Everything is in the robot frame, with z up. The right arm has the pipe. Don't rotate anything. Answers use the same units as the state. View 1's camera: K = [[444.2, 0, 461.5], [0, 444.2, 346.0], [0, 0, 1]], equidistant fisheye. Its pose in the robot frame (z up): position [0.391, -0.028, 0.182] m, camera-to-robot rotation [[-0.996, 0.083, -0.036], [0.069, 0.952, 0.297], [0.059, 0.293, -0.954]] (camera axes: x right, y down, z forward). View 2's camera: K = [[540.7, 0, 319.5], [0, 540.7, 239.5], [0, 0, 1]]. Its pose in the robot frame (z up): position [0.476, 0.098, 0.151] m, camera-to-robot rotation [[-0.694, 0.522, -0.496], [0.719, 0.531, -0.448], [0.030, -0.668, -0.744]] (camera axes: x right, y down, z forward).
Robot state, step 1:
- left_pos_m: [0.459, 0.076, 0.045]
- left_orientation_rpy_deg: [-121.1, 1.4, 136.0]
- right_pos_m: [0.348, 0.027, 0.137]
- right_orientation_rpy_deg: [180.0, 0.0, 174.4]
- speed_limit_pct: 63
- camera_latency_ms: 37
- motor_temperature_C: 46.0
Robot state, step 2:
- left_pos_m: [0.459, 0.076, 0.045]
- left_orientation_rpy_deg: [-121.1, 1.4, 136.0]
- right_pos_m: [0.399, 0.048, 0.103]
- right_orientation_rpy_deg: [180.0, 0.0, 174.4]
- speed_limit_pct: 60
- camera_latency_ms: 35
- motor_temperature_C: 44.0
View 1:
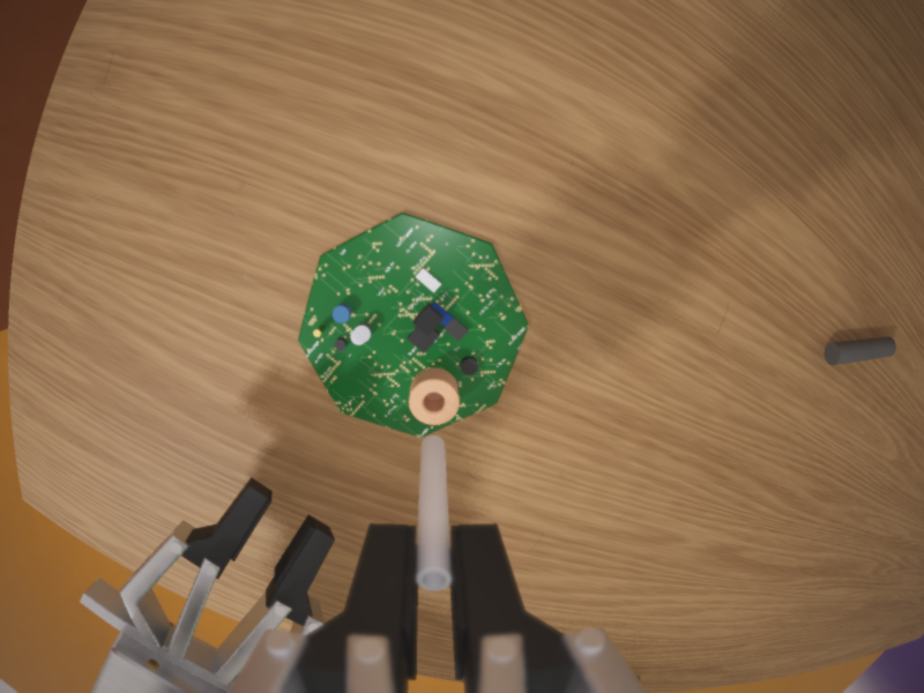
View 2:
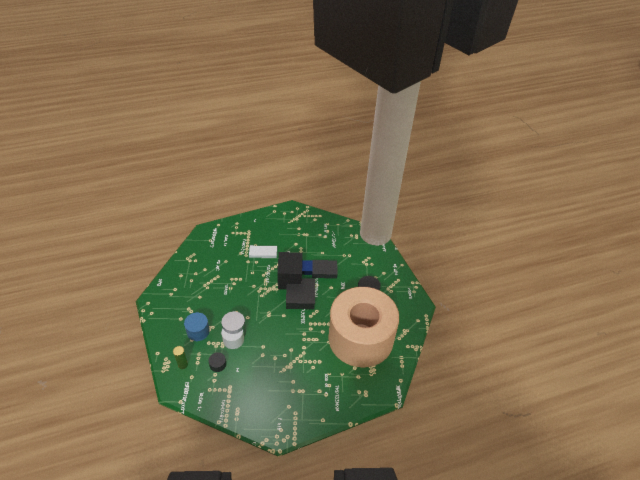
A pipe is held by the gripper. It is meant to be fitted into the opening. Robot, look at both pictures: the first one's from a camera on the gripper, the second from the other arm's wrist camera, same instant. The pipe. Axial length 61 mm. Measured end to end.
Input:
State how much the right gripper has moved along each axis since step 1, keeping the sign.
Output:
[0.051, 0.021, -0.034]

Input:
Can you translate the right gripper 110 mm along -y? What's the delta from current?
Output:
[0.000, -0.110, 0.000]
